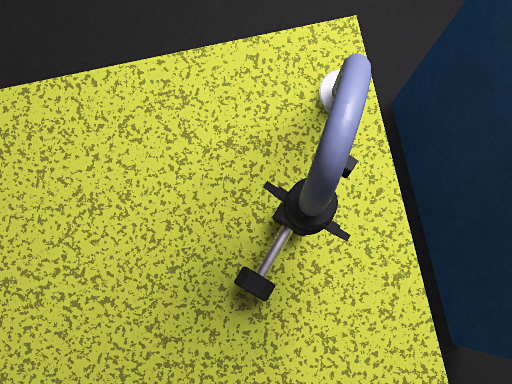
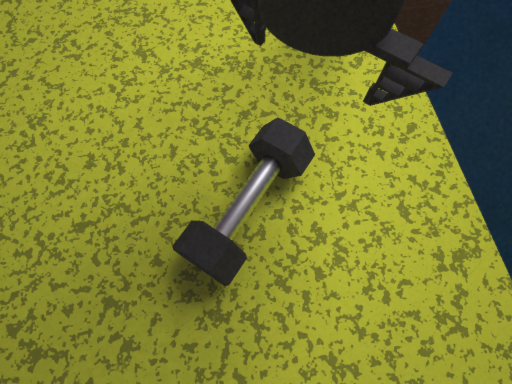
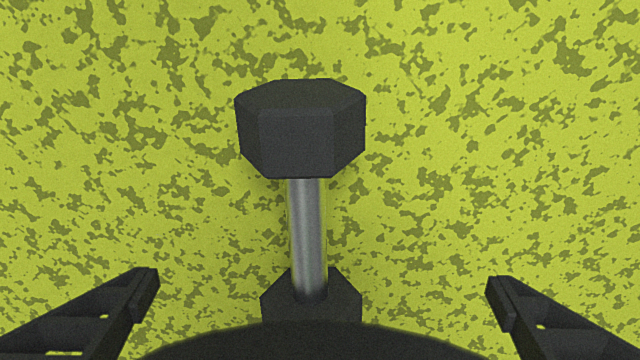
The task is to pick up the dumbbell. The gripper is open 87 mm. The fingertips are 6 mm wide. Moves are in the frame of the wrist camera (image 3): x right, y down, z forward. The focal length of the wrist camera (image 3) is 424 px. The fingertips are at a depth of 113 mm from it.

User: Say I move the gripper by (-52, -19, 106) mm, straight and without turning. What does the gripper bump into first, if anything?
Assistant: Nothing

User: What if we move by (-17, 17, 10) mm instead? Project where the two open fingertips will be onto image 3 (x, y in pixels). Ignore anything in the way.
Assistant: (116, 327) and (414, 334)

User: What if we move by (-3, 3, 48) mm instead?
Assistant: (199, 255) and (427, 260)

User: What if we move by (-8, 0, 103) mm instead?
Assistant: (219, 230) and (390, 234)

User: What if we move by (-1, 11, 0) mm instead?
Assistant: (156, 317) and (481, 325)

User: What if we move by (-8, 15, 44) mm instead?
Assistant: (182, 288) and (416, 294)

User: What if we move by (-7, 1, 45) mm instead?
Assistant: (187, 251) and (420, 256)
